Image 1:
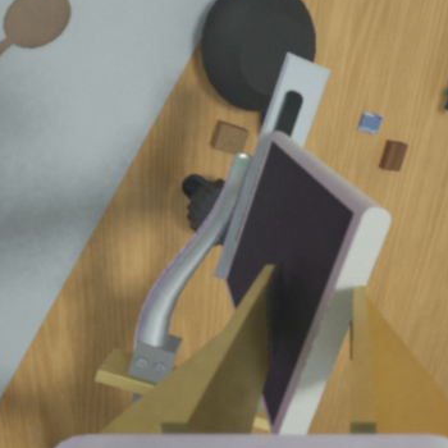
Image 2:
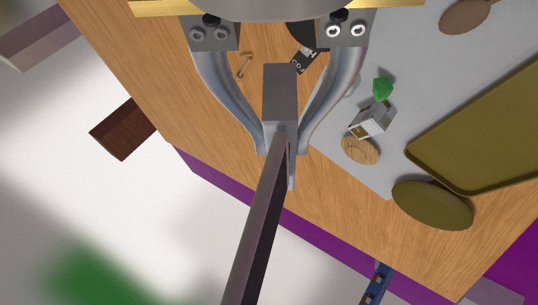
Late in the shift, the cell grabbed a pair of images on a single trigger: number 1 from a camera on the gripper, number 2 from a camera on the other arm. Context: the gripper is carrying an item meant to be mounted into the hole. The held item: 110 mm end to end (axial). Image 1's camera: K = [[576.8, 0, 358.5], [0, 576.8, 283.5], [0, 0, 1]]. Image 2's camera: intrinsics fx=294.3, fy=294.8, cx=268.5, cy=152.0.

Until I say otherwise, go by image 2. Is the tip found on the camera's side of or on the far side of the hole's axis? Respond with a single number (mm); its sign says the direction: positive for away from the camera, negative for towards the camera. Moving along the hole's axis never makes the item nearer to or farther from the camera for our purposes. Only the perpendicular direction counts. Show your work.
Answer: Tip at (282, 161), hole at (283, 166)
Gap along the axis ≈ 4.0 mm
Pushed straight in, it lands at (282, 155)
Its miss has a component of 11.4 px towards the camera
Scale that way ≈ 0.71 px/mm
Offset = 11.4 / 0.71 = 16.1 mm
Answer: -16.1
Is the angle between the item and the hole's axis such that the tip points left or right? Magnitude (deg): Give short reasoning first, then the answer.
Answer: Tip at (282, 161)
50 mm back along its center line: (257, 250)
If it were straight, that would be at (283, 254)
The difference has a component of 25.9 px left
At about 2.03 px/mm, that's 25.9 / 2.03 = 12.8 mm
Its tail end leans asin(12.8 / 50) = 15° that way, so its tip points right
Answer: Right, 15°
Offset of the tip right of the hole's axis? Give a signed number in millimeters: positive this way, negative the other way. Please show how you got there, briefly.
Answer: Tip at (282, 161), hole at (283, 166)
Gap along the axis ≈ 4.0 mm
Pushed straight in, it lands at (282, 155)
Its miss has a component of 0.4 px left
Scale that way ≈ 1.68 px/mm
Offset = 0.4 / 1.68 = 0.2 mm
Answer: -0.2
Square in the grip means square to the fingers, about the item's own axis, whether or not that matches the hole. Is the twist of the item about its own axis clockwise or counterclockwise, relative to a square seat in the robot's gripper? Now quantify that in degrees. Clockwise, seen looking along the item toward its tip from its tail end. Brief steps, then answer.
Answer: Across its tip, its midline runs from (276, 160) to (288, 163)
Square in the fingers, that would run from (277, 161) to (288, 161)
So it's rolled about 22° clockwise
Answer: Clockwise, 22°
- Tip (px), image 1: (255, 211)
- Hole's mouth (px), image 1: (268, 172)
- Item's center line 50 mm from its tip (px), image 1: (279, 253)
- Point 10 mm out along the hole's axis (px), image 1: (266, 176)
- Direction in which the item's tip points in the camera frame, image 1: [-0.32, -0.38, 0.87]
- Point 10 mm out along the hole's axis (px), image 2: (283, 181)
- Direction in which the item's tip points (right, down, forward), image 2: [0.27, -0.86, 0.42]
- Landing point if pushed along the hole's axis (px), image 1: (255, 209)
